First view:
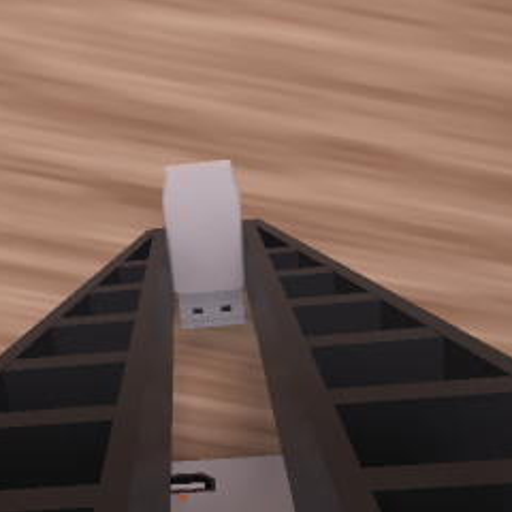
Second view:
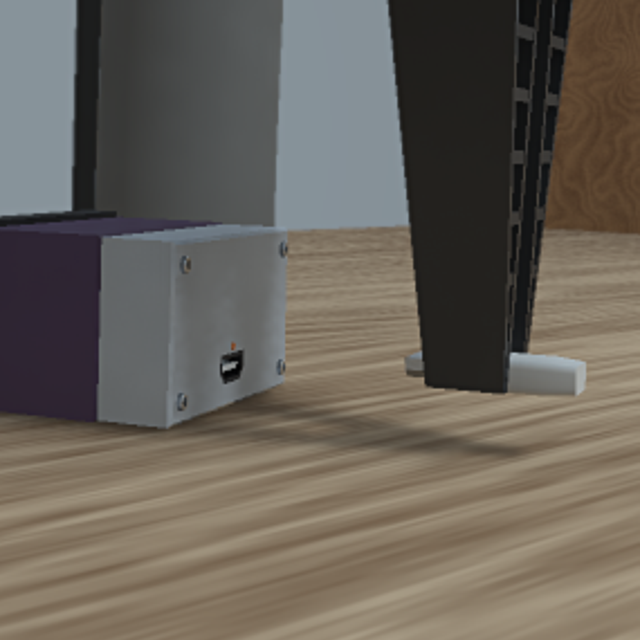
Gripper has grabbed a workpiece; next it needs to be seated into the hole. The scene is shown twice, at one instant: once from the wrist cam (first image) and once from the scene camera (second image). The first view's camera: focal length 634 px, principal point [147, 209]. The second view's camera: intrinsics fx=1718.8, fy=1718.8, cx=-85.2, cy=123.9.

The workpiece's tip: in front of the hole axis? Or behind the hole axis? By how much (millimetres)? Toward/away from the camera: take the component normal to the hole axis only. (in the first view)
in front, 6.7 mm

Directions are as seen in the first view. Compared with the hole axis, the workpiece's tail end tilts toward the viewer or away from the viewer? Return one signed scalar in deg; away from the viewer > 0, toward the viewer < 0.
0
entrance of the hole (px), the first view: [182, 483]
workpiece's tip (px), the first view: [213, 323]
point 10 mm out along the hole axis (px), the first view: [178, 449]
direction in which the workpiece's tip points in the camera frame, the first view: [0.12, 0.96, 0.26]
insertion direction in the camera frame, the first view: [0.12, 0.96, 0.26]
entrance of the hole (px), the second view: [231, 367]
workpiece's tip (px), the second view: [412, 363]
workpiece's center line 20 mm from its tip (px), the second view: [503, 371]
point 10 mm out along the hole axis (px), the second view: [271, 370]
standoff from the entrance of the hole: 46.8 mm
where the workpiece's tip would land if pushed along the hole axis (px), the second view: [216, 346]
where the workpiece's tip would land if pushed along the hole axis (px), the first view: [230, 497]

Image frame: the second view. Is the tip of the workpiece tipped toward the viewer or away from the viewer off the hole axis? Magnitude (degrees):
0°
